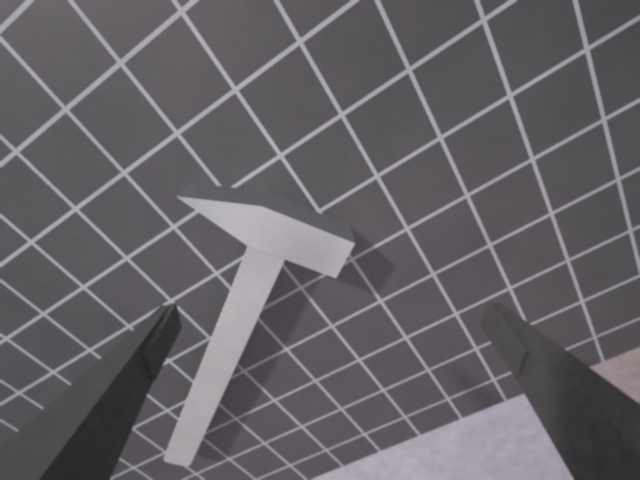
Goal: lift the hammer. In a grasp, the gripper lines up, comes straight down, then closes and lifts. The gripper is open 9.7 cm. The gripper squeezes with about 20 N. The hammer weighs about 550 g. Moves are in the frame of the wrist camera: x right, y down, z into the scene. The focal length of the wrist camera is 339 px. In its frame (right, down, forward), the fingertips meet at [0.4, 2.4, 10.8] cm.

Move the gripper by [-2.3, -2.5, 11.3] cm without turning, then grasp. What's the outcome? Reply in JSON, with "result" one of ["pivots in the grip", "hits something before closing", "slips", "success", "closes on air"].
{"result": "success"}
